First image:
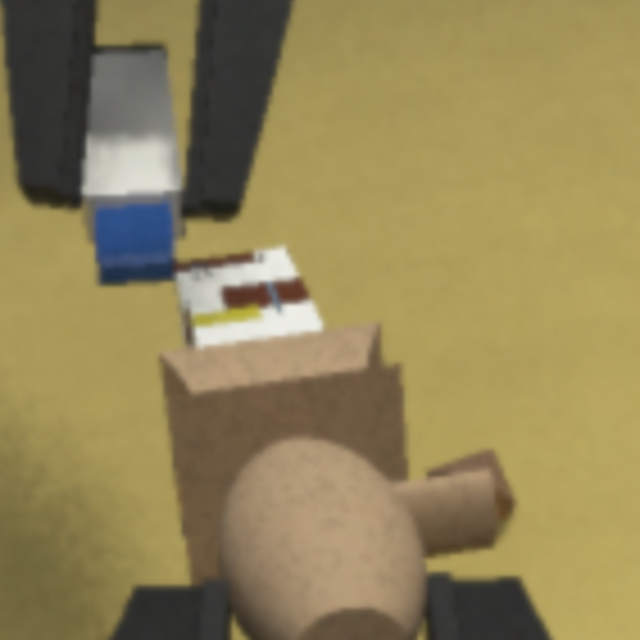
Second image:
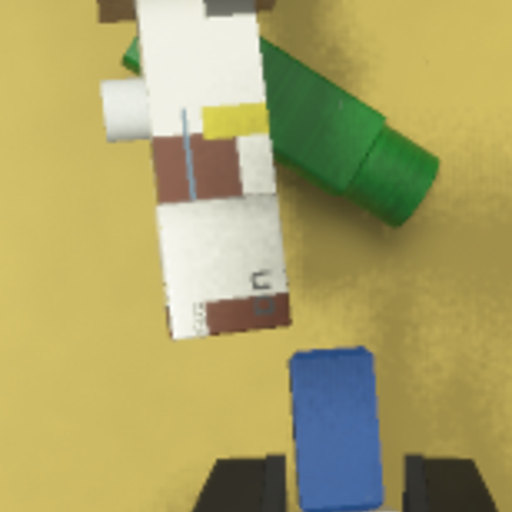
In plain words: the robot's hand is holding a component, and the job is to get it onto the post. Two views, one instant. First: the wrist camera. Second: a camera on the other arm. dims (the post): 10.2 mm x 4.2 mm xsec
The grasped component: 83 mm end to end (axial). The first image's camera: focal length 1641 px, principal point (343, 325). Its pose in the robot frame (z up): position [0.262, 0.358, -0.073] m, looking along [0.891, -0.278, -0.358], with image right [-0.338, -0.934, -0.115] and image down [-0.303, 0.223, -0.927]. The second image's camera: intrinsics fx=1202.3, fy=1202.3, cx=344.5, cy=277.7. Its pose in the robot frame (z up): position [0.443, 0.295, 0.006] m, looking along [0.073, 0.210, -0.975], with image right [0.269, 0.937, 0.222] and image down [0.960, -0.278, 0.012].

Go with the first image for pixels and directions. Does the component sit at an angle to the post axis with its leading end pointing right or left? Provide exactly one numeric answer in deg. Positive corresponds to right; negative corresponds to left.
-3

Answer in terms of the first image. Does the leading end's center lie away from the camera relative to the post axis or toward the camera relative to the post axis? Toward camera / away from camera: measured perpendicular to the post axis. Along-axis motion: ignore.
Away

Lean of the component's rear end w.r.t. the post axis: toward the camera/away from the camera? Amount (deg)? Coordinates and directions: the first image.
Toward, 2°

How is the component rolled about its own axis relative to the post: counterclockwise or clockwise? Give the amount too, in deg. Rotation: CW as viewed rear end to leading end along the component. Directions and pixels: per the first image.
Counterclockwise, 3°
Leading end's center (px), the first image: (232, 285)
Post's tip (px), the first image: (136, 272)
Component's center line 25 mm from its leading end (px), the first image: (258, 365)
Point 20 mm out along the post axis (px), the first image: (140, 338)
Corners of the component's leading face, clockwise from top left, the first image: (171, 261), (286, 246), (292, 309), (179, 324)
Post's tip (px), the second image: (329, 348)
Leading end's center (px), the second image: (229, 333)
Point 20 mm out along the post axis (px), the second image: (318, 188)
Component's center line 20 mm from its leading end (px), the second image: (211, 172)
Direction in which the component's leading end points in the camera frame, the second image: [0.12, 0.99, -0.02]
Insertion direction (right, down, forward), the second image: [0.07, 1.00, -0.06]
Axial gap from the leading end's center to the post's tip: 2.8 mm
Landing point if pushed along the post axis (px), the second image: (231, 355)
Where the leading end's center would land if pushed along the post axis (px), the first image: (231, 277)

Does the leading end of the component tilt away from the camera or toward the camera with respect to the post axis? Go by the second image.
Away
